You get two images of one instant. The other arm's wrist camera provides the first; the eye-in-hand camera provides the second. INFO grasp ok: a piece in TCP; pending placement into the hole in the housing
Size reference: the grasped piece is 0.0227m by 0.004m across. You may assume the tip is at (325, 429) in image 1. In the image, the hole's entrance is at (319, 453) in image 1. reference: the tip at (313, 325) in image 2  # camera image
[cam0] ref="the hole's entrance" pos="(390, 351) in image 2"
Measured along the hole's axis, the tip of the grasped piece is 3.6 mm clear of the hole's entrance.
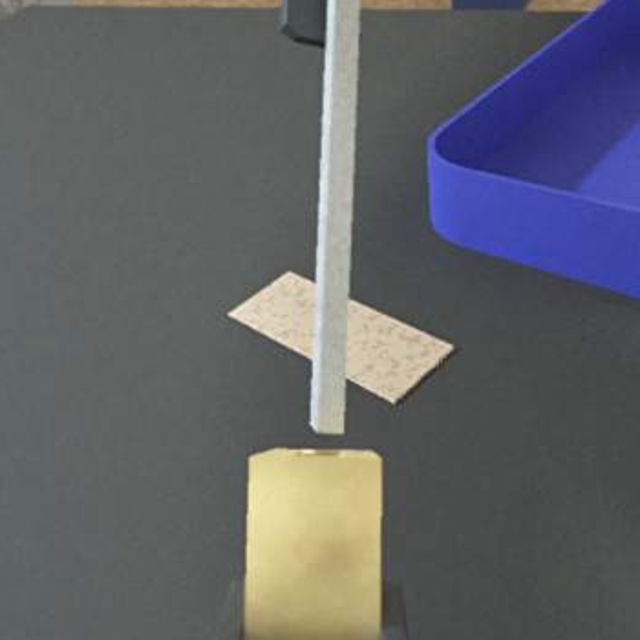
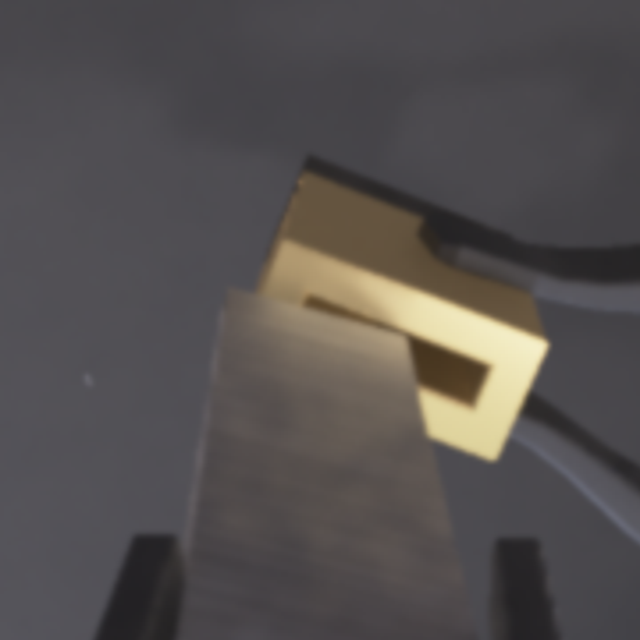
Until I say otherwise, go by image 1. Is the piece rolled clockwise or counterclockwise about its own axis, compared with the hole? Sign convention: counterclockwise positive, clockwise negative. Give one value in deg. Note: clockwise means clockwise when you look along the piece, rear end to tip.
5.1
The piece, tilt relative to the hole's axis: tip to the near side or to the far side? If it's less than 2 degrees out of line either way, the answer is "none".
Far side
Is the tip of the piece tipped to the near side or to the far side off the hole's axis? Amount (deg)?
Far side, 3.5 degrees
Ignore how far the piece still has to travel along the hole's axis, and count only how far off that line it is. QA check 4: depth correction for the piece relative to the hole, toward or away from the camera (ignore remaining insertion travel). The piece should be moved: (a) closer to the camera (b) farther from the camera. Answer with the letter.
a
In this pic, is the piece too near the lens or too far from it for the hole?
Too far
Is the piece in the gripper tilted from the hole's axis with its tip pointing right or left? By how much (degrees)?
Left, 1.3 degrees
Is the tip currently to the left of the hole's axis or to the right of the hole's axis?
Right
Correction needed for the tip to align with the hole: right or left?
Left
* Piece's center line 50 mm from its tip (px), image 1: (337, 134)
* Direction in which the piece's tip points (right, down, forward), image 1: [-0.04, 1.00, -0.07]
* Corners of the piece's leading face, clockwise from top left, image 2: (228, 286), (405, 335), (396, 364), (219, 316)
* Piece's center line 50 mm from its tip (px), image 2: (320, 500)
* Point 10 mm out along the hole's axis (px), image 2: (390, 379)
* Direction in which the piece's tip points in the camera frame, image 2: [-0.06, -0.15, 0.99]
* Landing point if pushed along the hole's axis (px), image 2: (314, 316)
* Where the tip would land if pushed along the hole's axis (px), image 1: (324, 451)
